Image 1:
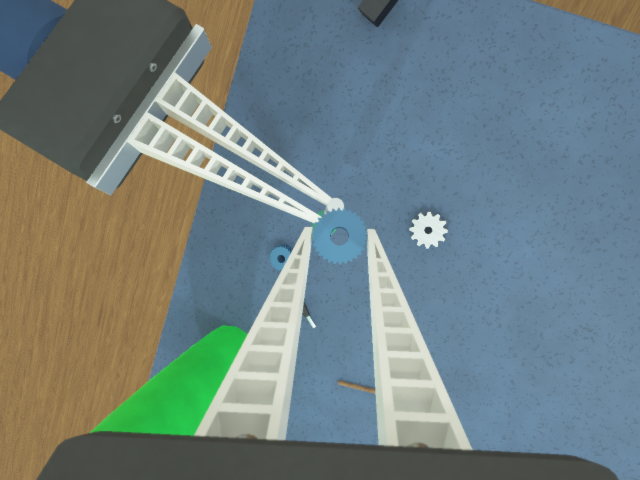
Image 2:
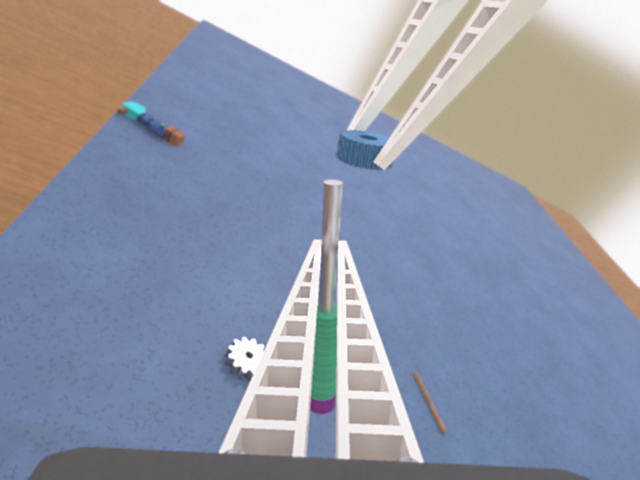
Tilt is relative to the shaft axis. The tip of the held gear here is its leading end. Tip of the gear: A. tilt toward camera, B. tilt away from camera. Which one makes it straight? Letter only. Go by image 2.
A
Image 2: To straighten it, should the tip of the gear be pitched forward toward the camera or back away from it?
The tip should be pitched forward toward the camera.
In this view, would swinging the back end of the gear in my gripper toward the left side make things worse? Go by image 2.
No
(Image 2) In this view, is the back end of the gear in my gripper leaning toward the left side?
No
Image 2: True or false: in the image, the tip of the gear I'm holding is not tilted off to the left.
False
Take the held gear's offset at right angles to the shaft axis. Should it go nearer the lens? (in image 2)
Yes
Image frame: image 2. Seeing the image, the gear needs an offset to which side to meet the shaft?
The left
